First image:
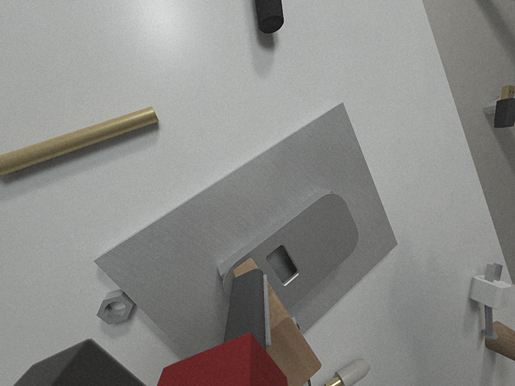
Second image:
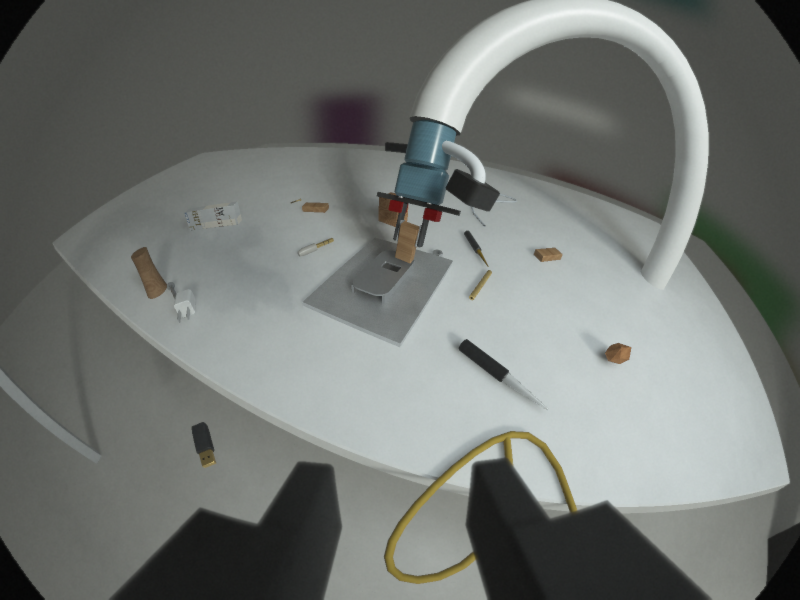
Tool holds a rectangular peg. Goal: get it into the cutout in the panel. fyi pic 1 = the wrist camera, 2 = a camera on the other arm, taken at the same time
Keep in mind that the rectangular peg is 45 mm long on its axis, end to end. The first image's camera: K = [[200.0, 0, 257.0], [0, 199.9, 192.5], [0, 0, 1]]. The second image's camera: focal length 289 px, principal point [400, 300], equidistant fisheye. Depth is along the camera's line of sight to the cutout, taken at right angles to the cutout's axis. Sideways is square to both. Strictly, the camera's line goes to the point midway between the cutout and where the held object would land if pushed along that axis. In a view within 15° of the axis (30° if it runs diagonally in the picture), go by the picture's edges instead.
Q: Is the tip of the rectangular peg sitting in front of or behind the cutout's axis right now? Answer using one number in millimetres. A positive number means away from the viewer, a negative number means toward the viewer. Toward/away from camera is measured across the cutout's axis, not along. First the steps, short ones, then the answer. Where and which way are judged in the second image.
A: The second image: tip at [404, 258], cutout at [391, 266]
The first image: tip at [252, 279], cutout at [283, 265]
Let g be the gap along the axis, d the offset away from the second image's camera, and s the offset to the right in the second image
s ≈ 15.0 mm
In the second image it looks 10.7 mm out along the axis: 0.82 g + 0.58 d - 0.02 s = 10.7
In the first image it looks 15.5 mm across the axis (down is positive): 0.97 d + 0.23 s = 15.5
Solving: g = 4.6 mm, d = 12.4 mm
=> 12.4
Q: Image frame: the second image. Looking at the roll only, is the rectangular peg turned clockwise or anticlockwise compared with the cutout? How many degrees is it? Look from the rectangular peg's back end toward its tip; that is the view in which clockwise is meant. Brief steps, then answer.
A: Across its tip, its midline runs from [396, 255] to [412, 261]
Matched to the cutout, that would run from [396, 255] to [412, 261]
So it's rolled about 0°
=> 0°
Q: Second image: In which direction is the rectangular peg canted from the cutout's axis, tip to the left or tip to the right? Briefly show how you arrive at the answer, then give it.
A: Tip at [404, 258]
30 mm back along its center line: [408, 236]
If it were straight, that would be at [405, 236]
The difference has a component of 2.9 px to the right
At about 0.88 px/mm, that's 2.9 / 0.88 = 3.3 mm
Its back end leans asin(3.3 / 30) = 6° that way, so its tip points to the left
=> left
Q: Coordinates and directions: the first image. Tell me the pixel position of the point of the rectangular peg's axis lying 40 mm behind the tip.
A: [284, 341]
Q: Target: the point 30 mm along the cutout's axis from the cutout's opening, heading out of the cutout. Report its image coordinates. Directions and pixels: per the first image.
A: [317, 298]
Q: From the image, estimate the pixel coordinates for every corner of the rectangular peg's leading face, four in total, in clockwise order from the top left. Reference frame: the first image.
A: [232, 271], [251, 256], [272, 288], [254, 302]
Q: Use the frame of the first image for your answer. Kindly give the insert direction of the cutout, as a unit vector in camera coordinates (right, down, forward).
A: [-0.34, -0.11, 0.93]
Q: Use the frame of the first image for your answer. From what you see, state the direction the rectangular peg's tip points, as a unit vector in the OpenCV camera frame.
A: [-0.26, -0.05, 0.96]
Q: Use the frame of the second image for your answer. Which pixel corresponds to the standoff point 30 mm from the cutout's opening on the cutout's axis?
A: [391, 244]
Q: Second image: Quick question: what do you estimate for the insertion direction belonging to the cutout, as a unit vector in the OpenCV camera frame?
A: [-0.04, 0.74, 0.67]
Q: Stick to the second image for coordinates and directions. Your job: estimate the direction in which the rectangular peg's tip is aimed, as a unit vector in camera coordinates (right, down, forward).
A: [-0.15, 0.73, 0.67]
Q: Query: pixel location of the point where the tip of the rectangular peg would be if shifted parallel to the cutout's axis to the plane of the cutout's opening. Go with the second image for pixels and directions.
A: [404, 261]
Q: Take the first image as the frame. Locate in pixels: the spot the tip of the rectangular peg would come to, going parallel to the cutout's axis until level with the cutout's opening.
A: [250, 275]
